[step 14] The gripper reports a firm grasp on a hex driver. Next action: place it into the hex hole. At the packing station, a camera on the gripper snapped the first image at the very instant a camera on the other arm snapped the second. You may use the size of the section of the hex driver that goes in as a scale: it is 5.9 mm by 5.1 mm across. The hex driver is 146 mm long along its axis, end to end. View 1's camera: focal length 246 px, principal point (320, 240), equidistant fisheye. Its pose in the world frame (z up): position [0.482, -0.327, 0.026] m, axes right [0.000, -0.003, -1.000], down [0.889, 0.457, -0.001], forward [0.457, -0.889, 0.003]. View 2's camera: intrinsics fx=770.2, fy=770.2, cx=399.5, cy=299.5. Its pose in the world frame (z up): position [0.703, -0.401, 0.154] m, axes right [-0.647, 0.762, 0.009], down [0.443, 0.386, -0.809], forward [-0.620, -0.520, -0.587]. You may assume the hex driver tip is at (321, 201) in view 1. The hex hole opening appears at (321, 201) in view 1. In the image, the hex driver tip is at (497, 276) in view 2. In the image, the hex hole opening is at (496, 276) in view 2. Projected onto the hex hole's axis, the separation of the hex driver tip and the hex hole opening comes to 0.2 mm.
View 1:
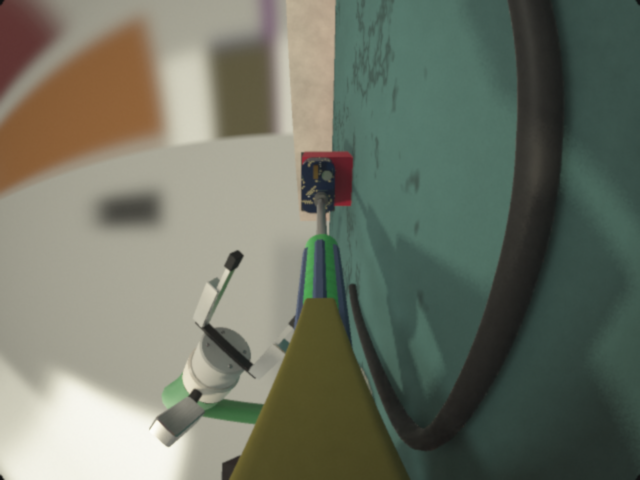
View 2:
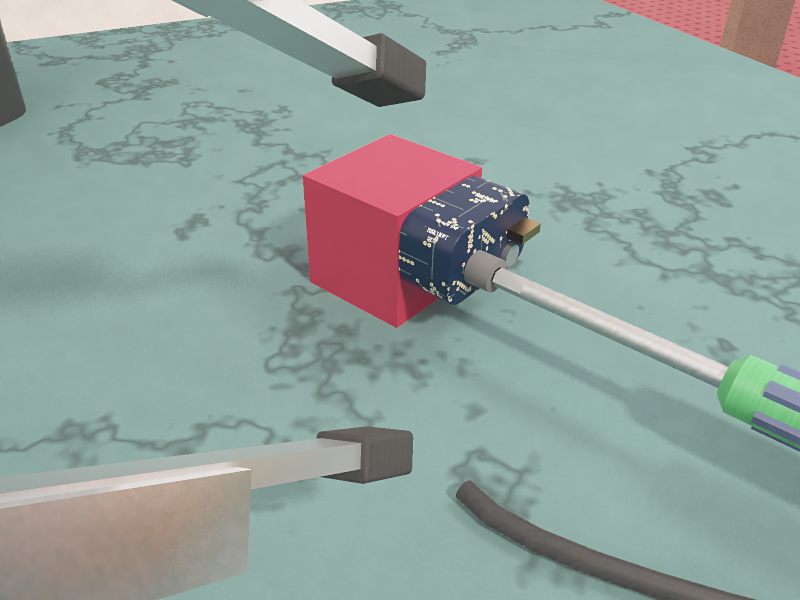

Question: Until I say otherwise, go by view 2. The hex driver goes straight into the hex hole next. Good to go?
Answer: Yes. It's lined up and straight, so push it straight in.
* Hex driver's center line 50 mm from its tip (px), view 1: (321, 229)
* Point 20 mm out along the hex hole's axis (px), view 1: (321, 210)
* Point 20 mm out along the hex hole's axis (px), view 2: (555, 302)
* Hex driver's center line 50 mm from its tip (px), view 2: (654, 347)
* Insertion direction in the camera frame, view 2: [-0.76, -0.39, 0.52]
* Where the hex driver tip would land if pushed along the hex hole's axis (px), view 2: (496, 276)
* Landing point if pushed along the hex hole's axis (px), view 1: (321, 201)
